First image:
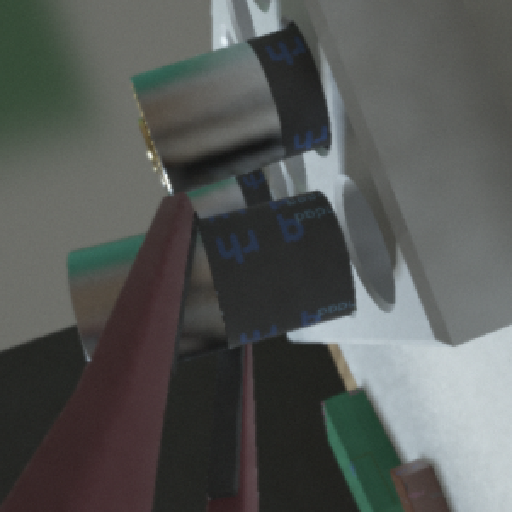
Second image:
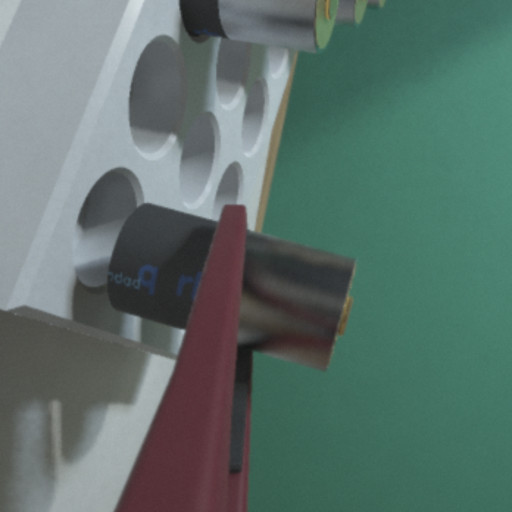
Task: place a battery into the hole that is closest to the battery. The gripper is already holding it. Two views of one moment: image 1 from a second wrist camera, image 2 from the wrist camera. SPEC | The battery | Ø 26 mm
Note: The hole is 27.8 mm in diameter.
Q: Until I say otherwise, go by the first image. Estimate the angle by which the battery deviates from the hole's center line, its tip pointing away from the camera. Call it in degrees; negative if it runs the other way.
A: 0
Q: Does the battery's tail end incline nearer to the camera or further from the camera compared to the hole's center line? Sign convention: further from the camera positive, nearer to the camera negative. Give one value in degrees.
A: 0
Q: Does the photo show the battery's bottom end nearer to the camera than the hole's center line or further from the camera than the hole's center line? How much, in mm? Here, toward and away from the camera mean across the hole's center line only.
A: Nearer, 5 mm
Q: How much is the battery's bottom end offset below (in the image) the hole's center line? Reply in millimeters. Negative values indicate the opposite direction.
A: 0
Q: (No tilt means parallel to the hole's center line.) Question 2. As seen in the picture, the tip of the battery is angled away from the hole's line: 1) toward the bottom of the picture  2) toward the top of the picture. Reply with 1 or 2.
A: 1
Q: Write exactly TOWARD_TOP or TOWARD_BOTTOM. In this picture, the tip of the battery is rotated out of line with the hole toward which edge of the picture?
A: TOWARD_BOTTOM
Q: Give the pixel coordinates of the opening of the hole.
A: (362, 244)
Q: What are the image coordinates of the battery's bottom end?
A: (333, 252)
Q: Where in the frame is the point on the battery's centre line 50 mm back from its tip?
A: (86, 317)
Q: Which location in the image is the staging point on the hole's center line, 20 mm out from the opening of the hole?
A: (273, 276)
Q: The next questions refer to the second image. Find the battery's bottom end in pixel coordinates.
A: (134, 256)
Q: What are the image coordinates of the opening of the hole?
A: (112, 231)
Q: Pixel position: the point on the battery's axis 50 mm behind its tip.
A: (342, 315)
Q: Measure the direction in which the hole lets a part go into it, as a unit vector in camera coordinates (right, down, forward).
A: [-0.95, -0.23, 0.20]
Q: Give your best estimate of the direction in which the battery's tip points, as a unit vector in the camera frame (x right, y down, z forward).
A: [-0.96, -0.26, 0.12]
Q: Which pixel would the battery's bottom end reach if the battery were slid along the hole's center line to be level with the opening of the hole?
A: (106, 249)
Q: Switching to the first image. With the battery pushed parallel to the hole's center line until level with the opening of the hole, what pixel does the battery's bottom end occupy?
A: (367, 240)
